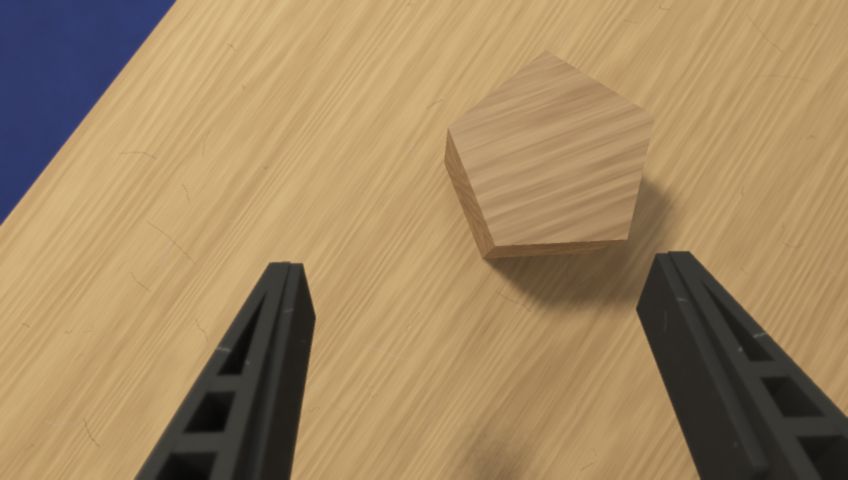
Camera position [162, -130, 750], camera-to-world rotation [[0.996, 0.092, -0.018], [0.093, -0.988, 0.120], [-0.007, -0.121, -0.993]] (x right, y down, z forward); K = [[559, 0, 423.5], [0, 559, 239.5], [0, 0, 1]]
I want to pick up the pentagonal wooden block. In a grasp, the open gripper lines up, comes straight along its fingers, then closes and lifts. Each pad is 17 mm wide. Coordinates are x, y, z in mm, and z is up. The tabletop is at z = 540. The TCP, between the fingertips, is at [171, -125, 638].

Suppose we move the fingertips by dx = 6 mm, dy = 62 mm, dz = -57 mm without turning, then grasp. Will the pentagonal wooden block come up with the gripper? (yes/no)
no

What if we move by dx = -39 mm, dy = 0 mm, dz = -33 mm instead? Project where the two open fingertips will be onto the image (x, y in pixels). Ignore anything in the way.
[188, 280] and [445, 273]

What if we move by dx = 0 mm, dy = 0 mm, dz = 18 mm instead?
[288, 287] and [684, 276]

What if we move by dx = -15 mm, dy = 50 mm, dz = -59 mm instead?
[321, 133] and [533, 127]

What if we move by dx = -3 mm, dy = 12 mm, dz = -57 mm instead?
[342, 257] and [562, 251]

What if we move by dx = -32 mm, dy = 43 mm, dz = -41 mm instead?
[246, 133] and [483, 126]

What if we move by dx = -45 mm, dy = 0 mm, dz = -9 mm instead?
[114, 272] and [420, 264]
